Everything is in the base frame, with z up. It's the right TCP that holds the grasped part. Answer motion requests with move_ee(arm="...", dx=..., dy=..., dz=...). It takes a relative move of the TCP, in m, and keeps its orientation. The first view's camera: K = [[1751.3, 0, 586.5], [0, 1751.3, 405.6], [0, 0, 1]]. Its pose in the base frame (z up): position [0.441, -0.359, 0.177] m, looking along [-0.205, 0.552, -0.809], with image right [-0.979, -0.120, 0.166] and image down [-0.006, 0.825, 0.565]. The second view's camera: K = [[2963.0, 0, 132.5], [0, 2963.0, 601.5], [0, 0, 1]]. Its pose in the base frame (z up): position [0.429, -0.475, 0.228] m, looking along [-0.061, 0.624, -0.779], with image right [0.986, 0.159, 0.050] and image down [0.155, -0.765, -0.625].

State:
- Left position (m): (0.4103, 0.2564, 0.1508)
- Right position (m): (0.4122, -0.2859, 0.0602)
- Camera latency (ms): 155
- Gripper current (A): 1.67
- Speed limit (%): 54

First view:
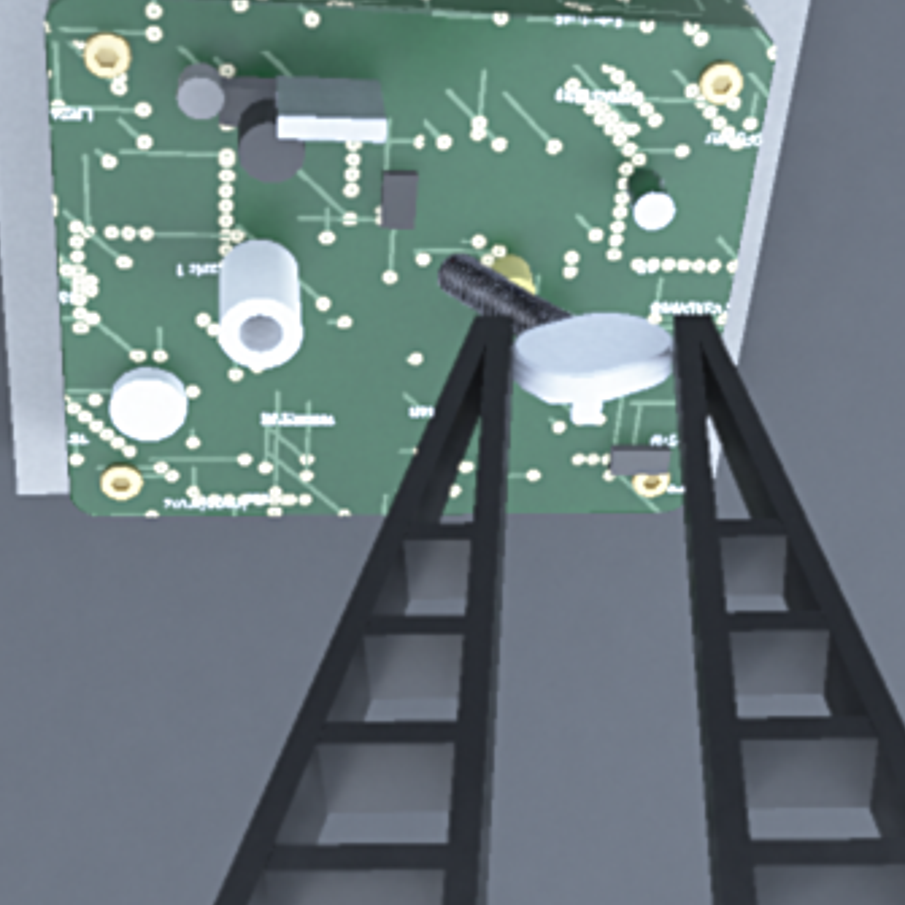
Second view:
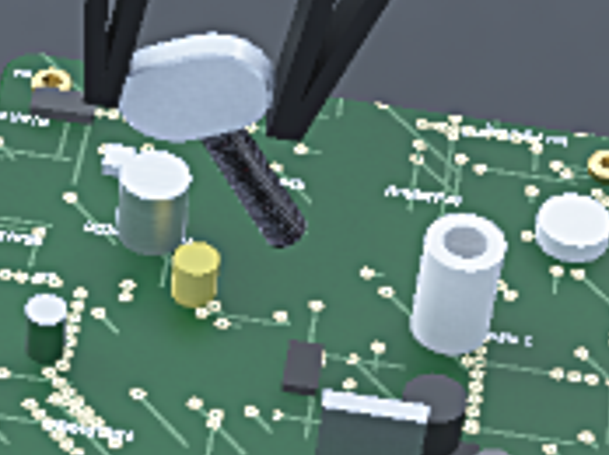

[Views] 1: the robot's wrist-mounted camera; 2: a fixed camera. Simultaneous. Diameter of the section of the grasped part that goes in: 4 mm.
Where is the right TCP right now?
(0.4122, -0.2859, 0.0602)
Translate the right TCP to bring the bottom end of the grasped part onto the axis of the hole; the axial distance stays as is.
move_ee(arm="right", dx=0.0163, dy=0.0133, dz=0.0000)
